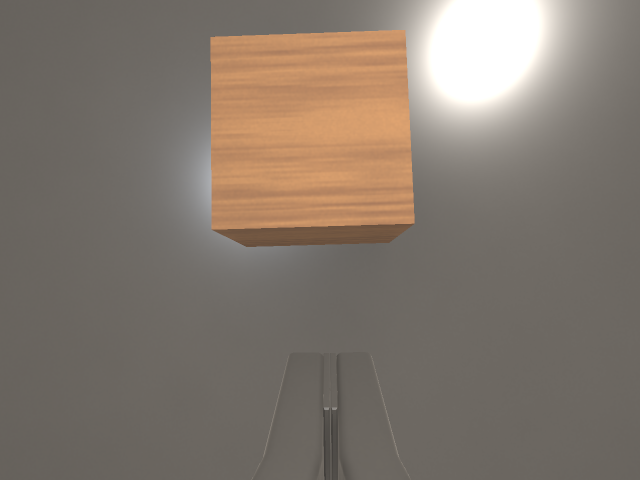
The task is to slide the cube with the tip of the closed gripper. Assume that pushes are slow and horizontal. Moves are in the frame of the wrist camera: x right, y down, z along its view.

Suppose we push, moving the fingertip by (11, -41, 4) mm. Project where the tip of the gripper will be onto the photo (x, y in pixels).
(380, 192)

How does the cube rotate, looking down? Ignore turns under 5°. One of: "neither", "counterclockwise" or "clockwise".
counterclockwise
